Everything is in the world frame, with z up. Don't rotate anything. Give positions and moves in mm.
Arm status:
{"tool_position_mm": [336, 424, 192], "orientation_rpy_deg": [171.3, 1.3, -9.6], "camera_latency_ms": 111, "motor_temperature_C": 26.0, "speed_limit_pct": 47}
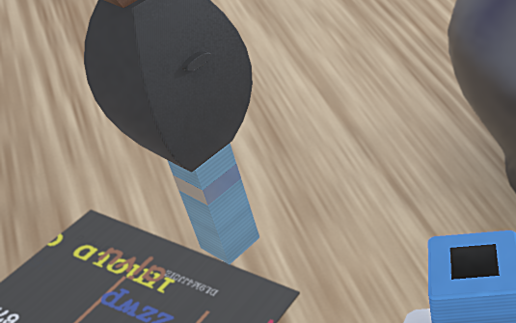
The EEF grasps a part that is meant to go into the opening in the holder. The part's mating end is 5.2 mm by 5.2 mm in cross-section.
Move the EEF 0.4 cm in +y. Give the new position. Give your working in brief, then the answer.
Now at [336, 424, 192]
Move by [0, 4, 0]
x: 336 + 0 = 336
y: 424 + 4 = 428
z: 192 + 0 = 192
Final answer: [336, 428, 192]
